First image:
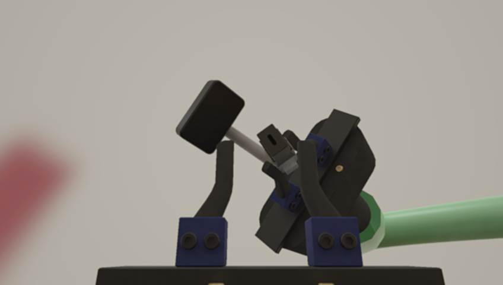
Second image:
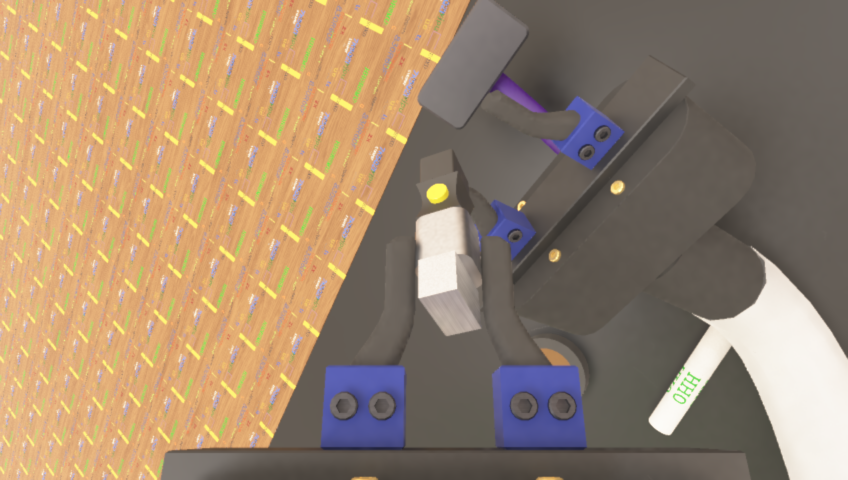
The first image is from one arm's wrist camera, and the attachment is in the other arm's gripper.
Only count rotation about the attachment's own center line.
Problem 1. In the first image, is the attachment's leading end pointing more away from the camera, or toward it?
toward

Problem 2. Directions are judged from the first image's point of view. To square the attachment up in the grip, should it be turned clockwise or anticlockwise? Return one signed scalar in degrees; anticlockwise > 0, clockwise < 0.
23
